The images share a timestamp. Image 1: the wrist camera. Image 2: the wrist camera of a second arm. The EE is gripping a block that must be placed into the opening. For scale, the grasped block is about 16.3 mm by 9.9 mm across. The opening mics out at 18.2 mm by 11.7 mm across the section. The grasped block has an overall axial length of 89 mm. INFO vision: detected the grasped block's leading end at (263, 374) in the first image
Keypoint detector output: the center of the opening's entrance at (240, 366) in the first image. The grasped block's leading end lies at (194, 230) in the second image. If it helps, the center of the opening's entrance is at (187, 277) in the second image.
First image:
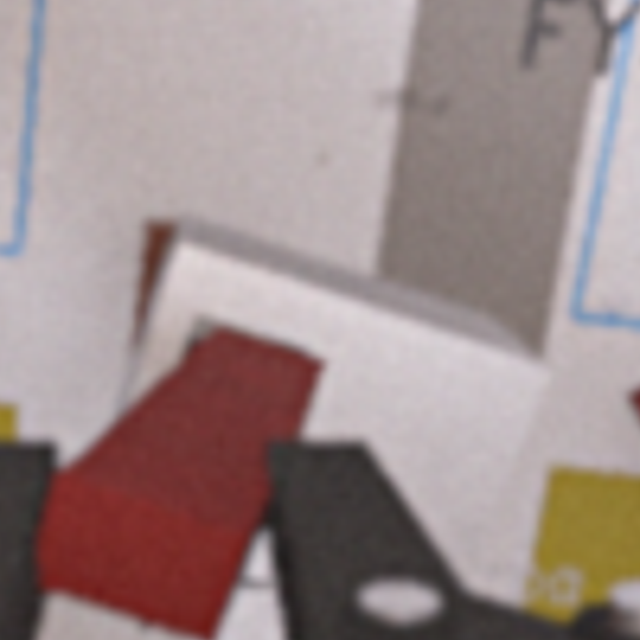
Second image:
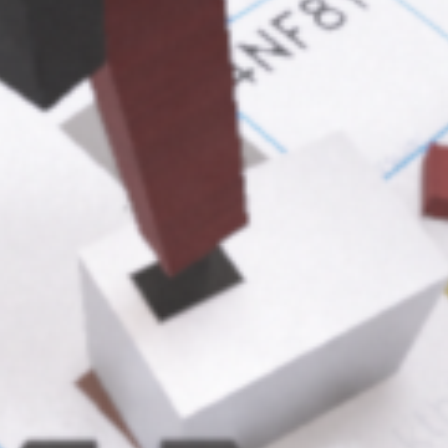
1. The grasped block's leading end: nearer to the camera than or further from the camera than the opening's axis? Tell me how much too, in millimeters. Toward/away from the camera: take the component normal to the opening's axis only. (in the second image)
3.0 mm further
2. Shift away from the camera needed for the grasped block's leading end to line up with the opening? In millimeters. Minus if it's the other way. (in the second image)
-3.0
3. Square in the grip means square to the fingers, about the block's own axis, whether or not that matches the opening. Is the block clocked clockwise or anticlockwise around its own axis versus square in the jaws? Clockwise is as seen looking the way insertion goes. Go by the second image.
Clockwise
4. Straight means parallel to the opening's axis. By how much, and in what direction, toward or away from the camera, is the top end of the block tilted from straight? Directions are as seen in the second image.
7° toward the camera
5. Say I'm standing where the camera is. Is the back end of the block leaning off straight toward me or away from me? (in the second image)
Toward
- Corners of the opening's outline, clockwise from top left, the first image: (195, 311), (311, 349), (284, 421), (170, 384)
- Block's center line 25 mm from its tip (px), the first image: (239, 408)
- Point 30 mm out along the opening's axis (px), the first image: (249, 415)
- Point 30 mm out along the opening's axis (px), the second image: (196, 182)
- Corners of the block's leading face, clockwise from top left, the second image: (138, 234), (217, 184), (250, 226), (170, 277)
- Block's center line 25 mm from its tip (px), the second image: (178, 157)
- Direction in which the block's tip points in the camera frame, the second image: [0.13, 0.24, 0.96]
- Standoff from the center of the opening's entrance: 11.4 mm
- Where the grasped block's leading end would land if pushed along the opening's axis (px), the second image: (190, 263)
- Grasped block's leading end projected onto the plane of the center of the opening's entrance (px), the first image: (258, 357)
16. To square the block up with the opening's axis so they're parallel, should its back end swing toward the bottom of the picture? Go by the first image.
Yes
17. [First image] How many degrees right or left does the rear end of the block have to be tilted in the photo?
10° right.
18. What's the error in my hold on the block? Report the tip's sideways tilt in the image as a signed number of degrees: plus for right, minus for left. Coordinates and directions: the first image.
10°
